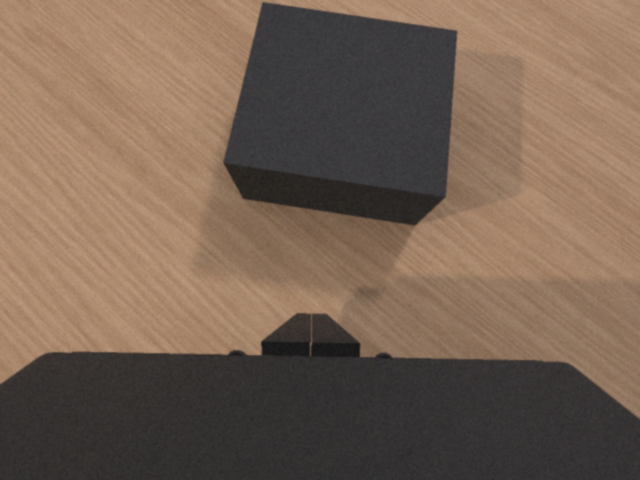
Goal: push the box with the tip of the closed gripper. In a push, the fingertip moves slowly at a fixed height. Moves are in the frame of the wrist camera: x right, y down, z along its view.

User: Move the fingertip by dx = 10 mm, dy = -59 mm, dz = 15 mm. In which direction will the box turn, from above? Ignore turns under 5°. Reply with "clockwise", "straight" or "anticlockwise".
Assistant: straight

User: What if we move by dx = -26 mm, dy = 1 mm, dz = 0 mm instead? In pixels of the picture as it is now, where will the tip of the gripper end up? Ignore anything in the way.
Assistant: (243, 320)

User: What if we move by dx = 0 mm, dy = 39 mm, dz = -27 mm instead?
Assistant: (309, 465)
